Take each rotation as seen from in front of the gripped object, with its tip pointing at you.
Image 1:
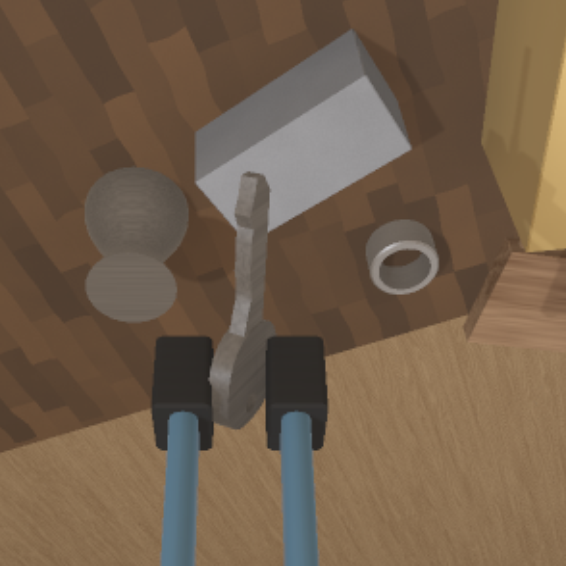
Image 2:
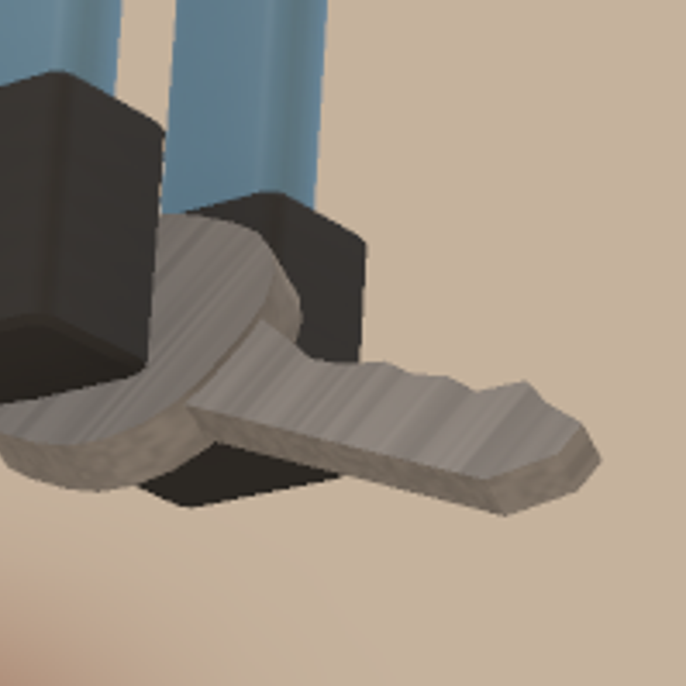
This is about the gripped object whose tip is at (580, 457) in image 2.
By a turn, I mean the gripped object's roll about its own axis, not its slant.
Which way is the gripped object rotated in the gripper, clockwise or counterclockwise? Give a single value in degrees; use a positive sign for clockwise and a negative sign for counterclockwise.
27
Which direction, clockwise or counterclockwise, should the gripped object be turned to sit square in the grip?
Counterclockwise
